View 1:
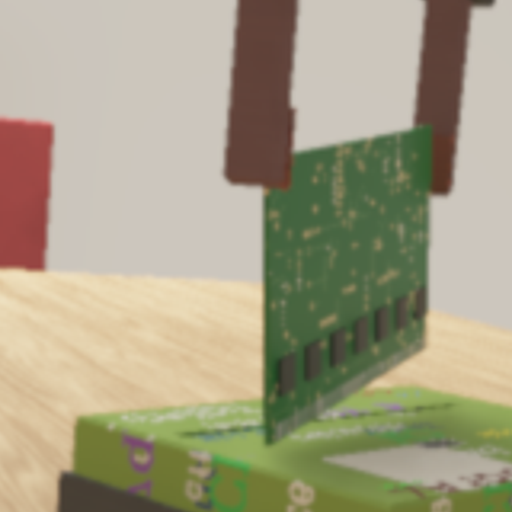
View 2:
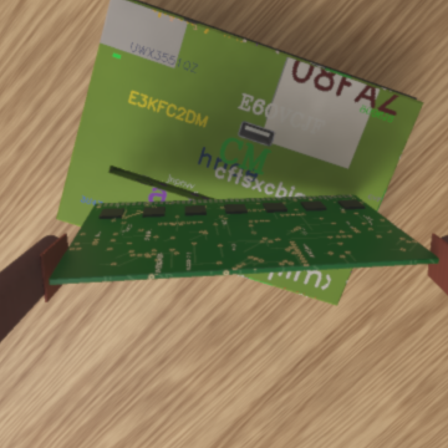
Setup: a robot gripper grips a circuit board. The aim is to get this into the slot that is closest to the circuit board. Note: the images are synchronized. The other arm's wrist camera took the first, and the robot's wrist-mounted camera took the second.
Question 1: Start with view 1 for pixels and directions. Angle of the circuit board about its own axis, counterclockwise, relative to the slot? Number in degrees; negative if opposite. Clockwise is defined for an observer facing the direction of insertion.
18

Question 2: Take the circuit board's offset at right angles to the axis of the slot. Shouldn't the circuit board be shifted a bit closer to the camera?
No

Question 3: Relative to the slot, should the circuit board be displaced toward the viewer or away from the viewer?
Away from the viewer

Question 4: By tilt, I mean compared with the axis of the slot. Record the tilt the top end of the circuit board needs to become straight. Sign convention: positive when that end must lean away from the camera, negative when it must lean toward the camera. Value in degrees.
6°

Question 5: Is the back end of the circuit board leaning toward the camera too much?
Yes

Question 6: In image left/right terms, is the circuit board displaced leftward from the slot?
No

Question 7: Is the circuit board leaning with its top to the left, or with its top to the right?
Top to the left

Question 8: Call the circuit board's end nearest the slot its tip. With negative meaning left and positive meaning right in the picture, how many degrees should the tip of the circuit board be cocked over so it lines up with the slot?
-5°
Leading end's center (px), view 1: (355, 391)
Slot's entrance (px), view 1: (332, 418)
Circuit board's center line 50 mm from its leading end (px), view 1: (358, 178)
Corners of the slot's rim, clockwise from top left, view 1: (179, 433), (448, 403), (458, 405), (188, 436)
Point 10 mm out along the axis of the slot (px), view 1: (336, 377)
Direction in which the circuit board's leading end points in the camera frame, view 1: [0.01, 0.97, 0.25]
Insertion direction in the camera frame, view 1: [-0.08, 0.98, 0.16]
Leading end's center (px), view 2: (229, 200)
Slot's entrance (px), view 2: (231, 207)
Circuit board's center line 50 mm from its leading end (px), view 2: (249, 256)
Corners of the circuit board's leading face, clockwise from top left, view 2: (102, 202), (348, 194), (347, 198), (103, 207)
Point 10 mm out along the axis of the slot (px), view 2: (231, 215)
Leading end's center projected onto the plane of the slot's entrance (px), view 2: (229, 195)
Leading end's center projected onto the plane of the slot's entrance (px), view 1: (353, 421)

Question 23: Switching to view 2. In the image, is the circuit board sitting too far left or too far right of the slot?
Left

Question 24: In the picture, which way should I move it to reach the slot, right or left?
right
